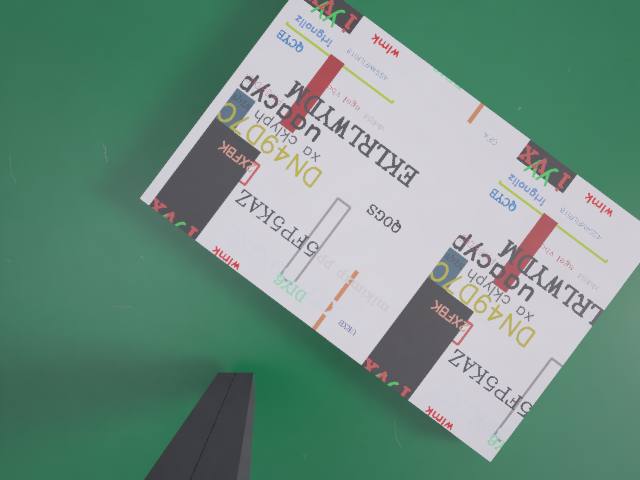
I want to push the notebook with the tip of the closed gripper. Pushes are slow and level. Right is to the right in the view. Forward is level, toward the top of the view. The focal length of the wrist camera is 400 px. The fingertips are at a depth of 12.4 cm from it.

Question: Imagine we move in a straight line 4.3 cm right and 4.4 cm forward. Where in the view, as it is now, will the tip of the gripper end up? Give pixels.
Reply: (377, 241)

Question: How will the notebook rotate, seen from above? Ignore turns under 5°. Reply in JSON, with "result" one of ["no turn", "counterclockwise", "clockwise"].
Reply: {"result": "no turn"}

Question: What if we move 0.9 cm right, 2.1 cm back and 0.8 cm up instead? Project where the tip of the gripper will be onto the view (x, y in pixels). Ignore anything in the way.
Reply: (263, 466)

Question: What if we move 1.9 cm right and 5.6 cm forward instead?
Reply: (298, 202)

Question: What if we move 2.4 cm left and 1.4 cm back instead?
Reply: (159, 427)
